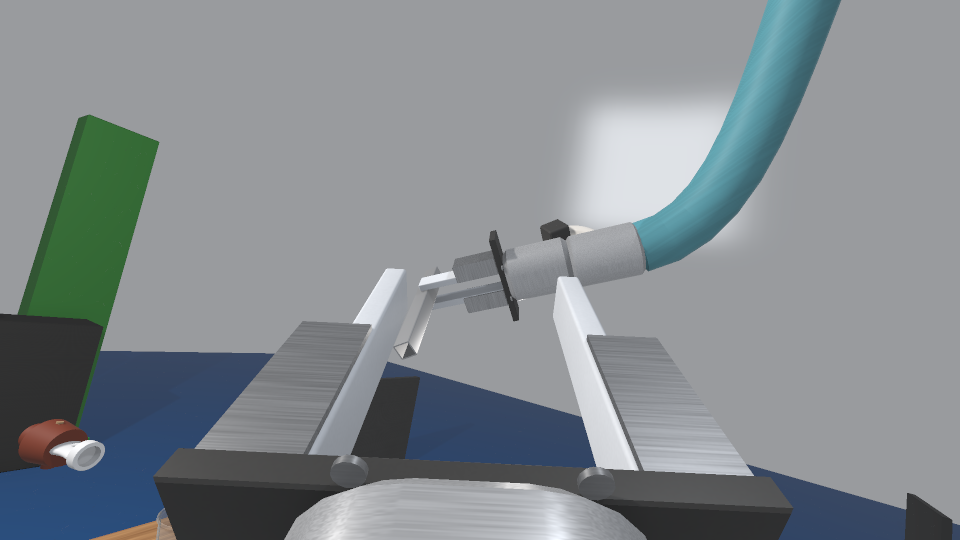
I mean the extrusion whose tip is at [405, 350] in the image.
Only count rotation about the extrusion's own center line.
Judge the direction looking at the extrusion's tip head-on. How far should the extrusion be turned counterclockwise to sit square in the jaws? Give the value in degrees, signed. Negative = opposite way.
-9
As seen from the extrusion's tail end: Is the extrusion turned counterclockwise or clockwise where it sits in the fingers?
Clockwise
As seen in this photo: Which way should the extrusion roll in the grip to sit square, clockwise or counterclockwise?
Clockwise
